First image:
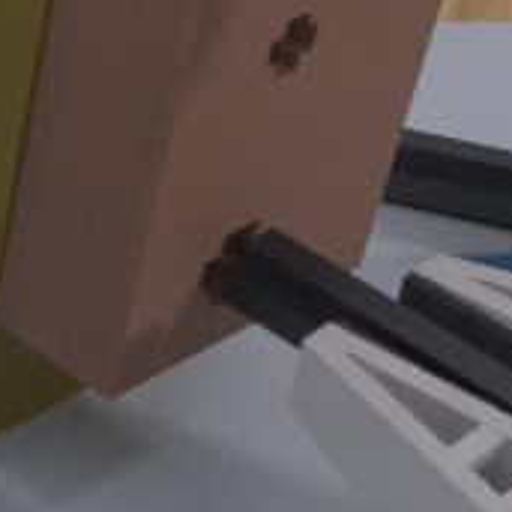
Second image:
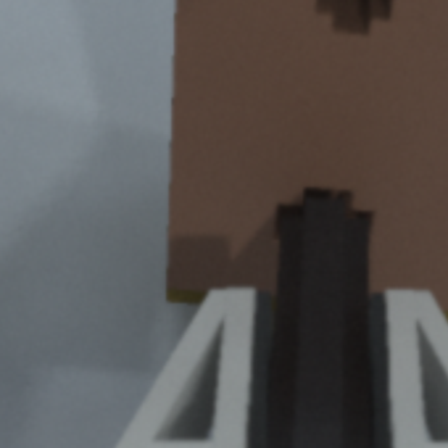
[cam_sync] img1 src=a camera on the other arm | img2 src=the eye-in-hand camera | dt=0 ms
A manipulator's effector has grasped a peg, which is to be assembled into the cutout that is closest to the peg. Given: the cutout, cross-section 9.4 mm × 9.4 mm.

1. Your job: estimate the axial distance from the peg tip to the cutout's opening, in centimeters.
0.23
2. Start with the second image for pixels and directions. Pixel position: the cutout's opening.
(323, 227)
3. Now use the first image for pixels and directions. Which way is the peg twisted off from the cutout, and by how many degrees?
Counterclockwise, 6°
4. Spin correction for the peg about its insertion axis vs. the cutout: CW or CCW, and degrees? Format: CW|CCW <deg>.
CW 6
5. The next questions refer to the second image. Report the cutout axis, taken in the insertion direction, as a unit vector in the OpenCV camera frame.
[-0.01, -0.72, 0.69]
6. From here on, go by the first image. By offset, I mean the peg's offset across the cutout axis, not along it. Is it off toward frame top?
Yes
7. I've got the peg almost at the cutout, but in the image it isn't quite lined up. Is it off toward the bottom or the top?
top
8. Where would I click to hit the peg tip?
(253, 268)
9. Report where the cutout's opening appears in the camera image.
(233, 267)
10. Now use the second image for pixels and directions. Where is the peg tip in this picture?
(324, 233)
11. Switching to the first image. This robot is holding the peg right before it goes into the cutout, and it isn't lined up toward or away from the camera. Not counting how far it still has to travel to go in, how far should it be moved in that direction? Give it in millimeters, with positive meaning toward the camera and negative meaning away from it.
-0.8 mm
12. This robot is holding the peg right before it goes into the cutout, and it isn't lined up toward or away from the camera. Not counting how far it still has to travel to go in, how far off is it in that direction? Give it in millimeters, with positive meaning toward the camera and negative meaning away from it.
+0.8 mm
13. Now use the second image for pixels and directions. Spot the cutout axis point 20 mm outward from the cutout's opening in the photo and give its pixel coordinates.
(321, 375)
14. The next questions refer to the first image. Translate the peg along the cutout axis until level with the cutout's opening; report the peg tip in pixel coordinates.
(236, 257)
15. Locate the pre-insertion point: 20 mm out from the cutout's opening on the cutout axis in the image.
(392, 368)
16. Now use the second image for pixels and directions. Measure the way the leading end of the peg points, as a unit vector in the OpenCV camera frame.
[0.01, -0.70, 0.71]
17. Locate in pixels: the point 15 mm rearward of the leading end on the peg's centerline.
(321, 340)
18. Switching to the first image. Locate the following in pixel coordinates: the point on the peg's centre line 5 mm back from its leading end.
(292, 292)
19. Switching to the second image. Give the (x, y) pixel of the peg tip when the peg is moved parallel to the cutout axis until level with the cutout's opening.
(325, 217)
